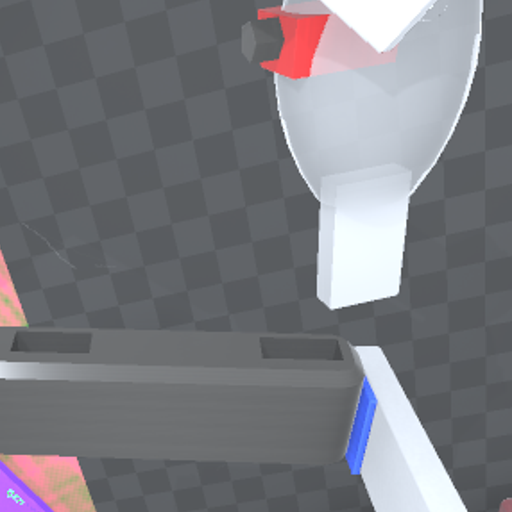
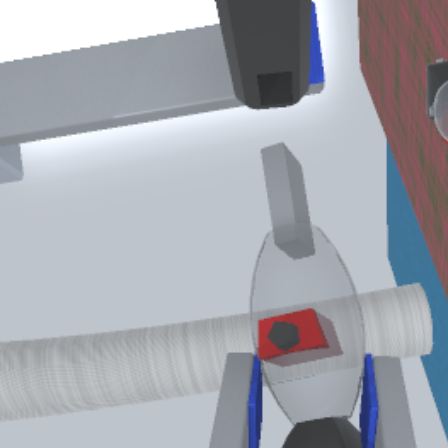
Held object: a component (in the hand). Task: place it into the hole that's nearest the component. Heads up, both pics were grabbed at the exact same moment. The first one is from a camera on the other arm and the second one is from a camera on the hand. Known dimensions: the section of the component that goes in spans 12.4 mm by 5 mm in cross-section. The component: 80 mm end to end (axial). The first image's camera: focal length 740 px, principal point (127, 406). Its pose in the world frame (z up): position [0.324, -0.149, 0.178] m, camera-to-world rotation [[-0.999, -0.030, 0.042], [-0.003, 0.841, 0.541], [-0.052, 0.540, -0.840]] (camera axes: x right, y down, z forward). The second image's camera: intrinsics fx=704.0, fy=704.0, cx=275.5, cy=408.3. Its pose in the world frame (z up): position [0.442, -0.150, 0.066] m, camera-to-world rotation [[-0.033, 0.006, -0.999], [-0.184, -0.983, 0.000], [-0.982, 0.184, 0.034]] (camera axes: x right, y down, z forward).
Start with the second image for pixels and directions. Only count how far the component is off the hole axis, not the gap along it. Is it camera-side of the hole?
No.
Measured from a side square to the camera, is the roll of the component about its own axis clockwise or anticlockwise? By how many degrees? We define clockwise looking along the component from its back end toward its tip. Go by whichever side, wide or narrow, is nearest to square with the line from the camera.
anticlockwise, 16°
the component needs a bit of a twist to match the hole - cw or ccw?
cw
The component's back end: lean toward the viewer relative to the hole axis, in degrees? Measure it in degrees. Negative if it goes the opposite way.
+6
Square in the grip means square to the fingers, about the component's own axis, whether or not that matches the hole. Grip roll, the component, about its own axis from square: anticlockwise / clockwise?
anticlockwise
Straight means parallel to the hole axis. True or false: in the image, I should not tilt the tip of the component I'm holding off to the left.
True
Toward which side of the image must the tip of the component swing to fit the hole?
Right
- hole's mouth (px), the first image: (300, 348)
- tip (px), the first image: (357, 296)
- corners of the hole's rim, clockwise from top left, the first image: (259, 337), (337, 339), (343, 360), (262, 358)
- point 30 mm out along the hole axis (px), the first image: (328, 186)
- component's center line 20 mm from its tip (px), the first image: (365, 179)
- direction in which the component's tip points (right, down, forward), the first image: [0.11, 0.82, 0.56]
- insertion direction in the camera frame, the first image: [0.00, 0.78, 0.62]
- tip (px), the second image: (281, 156)
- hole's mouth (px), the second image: (275, 89)
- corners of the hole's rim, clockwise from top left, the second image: (257, 74), (291, 71), (292, 102), (261, 105)
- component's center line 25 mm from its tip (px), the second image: (298, 268)
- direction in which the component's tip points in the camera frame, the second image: [-0.15, -0.98, 0.11]
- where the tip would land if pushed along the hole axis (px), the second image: (277, 105)
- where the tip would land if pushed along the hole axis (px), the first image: (345, 349)
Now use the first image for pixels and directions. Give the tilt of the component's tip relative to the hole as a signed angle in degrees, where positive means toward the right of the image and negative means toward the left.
+7°
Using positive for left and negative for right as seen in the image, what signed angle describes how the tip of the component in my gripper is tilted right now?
-7°
